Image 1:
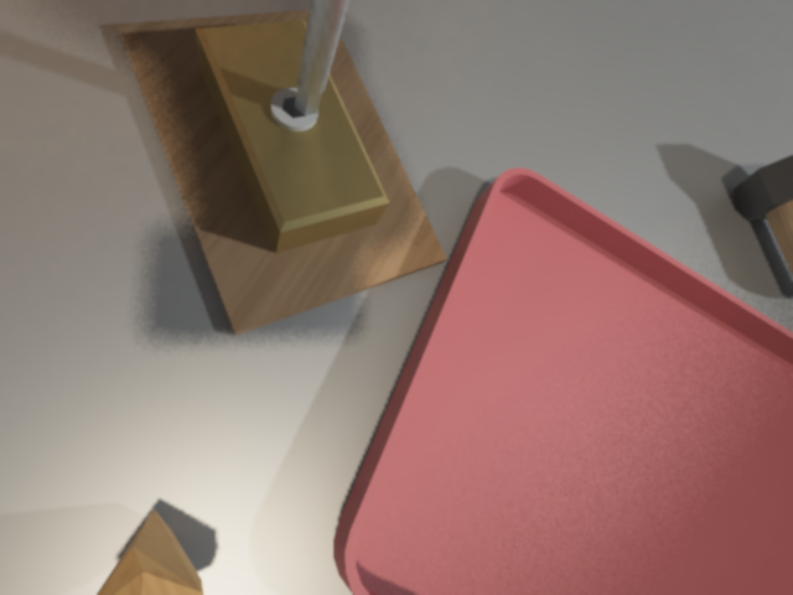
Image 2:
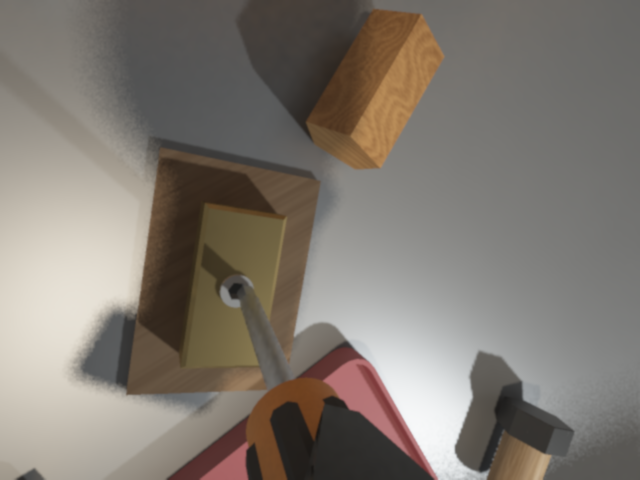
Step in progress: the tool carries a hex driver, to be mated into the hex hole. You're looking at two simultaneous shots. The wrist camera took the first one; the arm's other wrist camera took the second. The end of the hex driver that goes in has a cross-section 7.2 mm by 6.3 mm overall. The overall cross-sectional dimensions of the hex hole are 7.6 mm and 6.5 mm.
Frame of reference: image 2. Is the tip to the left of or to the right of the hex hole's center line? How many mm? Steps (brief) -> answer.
Tip at (245, 293), hex hole at (237, 291)
Gap along the axis ≈ 0.5 mm
Pushed straight in, it lands at (245, 292)
Its miss has a component of 8.2 px right
Scale that way ≈ 2.58 px/mm
Offset = 8.2 / 2.58 = 3.2 mm
So: right, 3.2 mm
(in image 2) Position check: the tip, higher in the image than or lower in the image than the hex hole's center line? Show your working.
Tip at (245, 293), hex hole at (237, 291)
Gap along the axis ≈ 0.5 mm
Pushed straight in, it lands at (245, 292)
Its miss has a component of 2.1 px toward the bottom of the picture
Scale that way ≈ 2.47 px/mm
Offset = 2.1 / 2.47 = 0.9 mm
So: lower
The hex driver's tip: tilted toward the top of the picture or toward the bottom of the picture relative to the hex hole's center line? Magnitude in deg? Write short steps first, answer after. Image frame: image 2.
Tip at (245, 293)
50 mm back along its center line: (272, 361)
If it were straight, that would be at (284, 343)
The difference has a component of 16.1 px toward the bottom of the picture
At about 3.49 px/mm, that's 16.1 / 3.49 = 4.6 mm
Its tail end leans asin(4.6 / 50) = 5° that way, so its tip points toward the top of the picture
So: up, 5 degrees
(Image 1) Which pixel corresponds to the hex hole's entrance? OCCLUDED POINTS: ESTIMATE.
(294, 107)
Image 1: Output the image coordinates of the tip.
(306, 105)
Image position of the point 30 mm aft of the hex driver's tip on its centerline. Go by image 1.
(324, 25)
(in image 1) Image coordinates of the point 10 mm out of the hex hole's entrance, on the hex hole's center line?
(299, 81)
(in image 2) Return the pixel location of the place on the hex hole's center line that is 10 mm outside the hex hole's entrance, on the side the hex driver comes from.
(242, 298)
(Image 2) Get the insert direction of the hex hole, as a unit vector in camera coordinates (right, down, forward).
[-0.39, -0.14, 0.91]
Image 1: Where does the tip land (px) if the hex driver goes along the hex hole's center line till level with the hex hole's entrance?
(306, 106)
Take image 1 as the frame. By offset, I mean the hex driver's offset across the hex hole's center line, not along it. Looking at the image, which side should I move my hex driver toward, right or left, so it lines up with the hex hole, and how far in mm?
Left, 2.9 mm
